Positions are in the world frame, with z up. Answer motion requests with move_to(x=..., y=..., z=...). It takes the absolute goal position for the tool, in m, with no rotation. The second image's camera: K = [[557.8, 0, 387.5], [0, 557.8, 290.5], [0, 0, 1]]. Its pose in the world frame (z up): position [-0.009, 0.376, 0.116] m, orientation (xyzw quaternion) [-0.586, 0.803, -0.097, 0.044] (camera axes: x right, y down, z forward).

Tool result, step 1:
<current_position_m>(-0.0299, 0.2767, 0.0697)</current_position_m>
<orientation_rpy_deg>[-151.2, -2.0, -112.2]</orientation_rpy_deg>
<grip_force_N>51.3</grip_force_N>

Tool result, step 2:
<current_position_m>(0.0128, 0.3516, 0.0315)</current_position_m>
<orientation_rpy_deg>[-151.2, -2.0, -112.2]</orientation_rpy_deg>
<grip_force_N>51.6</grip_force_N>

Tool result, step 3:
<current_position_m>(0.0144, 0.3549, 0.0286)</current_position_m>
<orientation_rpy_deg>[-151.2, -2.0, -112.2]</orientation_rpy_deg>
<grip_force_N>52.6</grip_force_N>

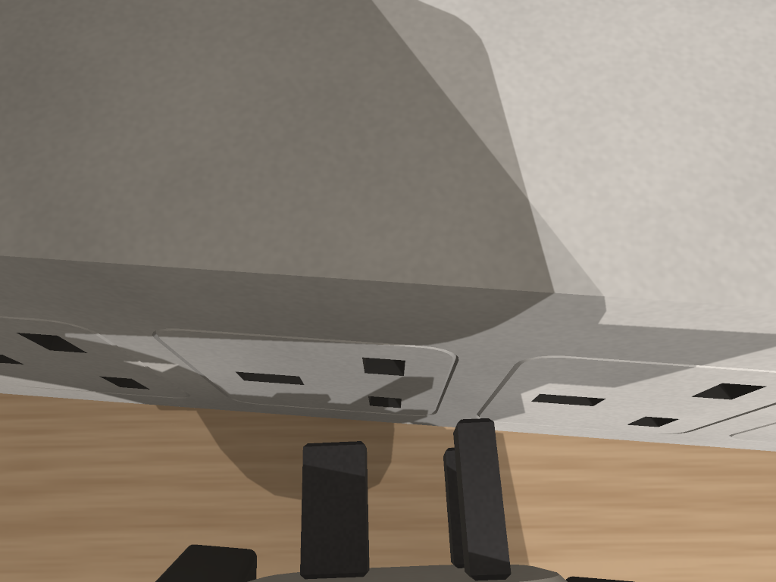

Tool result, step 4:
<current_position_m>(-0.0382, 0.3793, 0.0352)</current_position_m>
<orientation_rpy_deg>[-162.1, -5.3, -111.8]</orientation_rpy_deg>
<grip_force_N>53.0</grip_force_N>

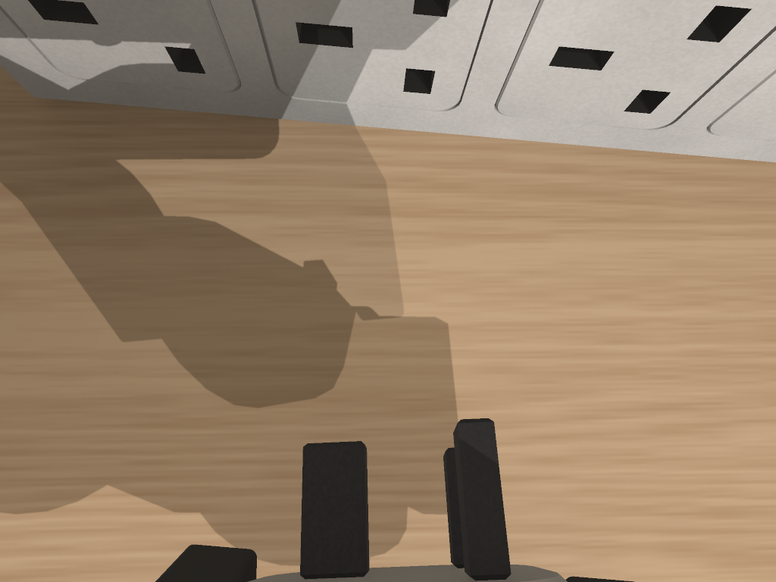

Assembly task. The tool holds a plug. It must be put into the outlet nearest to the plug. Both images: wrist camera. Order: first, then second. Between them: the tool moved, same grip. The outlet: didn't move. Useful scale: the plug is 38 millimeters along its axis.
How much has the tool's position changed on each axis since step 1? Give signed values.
(-0.0083, 0.1026, -0.0345)

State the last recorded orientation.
[-162.1, -5.3, -111.8]
